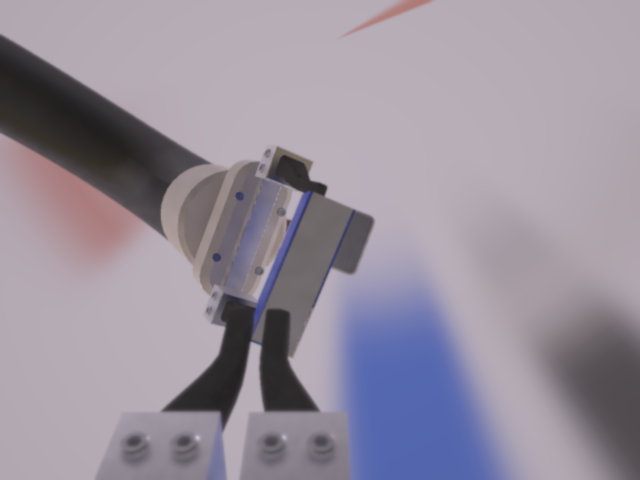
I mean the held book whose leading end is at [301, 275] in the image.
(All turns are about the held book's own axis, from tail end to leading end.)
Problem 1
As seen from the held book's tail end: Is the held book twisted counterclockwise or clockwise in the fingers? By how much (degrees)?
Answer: counterclockwise, 2.2°

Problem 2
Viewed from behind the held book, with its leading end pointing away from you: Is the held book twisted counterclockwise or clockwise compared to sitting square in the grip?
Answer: counterclockwise

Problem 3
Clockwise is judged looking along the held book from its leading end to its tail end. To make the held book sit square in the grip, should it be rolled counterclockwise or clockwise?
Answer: counterclockwise

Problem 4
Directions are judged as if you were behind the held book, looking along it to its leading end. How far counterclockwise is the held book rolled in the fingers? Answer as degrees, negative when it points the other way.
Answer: 2.2
